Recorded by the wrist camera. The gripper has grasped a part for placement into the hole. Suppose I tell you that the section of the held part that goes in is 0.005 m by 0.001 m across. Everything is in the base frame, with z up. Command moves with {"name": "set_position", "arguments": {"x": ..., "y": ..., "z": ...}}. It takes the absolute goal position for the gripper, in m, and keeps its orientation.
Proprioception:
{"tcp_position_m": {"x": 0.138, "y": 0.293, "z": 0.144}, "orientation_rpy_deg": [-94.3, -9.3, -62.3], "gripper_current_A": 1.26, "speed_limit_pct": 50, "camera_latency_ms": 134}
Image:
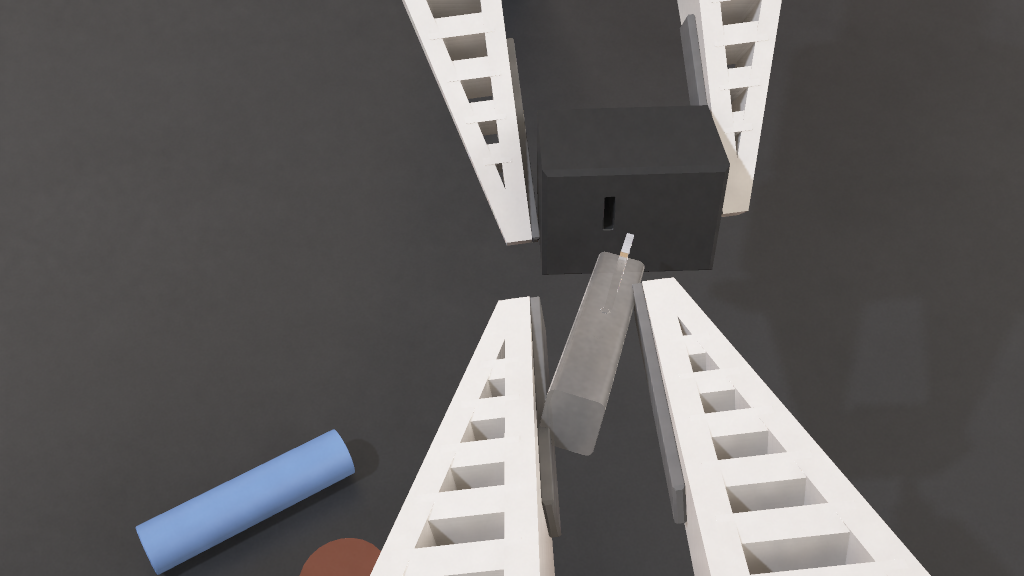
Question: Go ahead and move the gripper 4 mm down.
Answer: {"name": "set_position", "arguments": {"x": 0.138, "y": 0.293, "z": 0.140}}

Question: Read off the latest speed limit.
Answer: 50%
